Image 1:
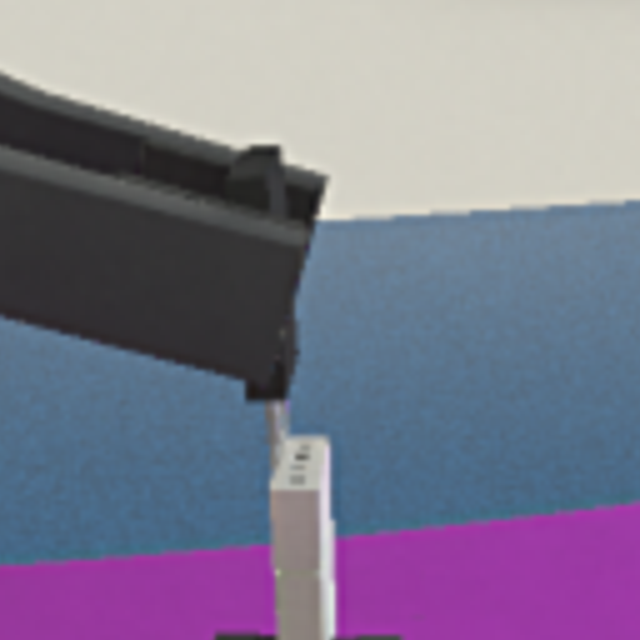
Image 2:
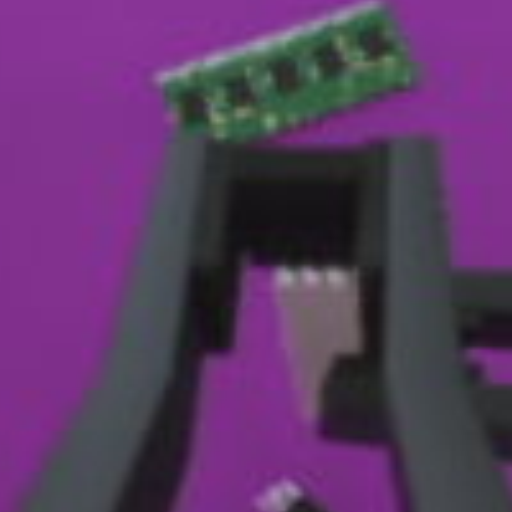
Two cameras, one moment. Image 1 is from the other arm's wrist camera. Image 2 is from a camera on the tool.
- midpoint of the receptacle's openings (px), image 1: [300, 462]
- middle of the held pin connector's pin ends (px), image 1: [280, 449]
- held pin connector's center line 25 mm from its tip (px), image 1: [255, 178]
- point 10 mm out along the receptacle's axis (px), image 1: [295, 356]
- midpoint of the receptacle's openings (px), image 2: [329, 265]
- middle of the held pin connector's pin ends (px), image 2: [312, 279]
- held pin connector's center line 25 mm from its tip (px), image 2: [295, 170]
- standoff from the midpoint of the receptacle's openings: 0.06 cm
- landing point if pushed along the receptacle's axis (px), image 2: [312, 282]
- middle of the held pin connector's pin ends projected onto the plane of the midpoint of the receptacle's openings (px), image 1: [280, 454]
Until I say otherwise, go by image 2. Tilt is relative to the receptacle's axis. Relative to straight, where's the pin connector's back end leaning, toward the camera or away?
It's leaning toward the camera.
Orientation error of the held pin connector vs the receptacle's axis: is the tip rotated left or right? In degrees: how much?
left, 1°
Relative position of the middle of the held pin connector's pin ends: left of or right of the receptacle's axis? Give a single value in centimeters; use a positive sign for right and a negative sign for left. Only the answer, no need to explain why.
-0.19
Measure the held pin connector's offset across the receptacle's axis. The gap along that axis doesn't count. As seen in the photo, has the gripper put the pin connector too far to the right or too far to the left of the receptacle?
It has put it too far to the left.
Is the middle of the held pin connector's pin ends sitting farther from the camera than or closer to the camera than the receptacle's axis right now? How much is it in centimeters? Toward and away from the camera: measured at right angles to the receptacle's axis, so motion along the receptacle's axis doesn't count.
closer, 0.16 cm
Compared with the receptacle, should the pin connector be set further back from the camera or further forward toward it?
Further back
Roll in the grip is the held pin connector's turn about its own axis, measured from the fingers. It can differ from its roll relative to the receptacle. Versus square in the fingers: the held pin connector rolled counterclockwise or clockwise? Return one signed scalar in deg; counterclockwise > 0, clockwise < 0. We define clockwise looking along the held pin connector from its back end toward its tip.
0
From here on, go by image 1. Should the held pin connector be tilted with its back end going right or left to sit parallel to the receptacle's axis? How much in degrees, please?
right, 3°
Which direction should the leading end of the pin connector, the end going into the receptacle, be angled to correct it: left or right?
left
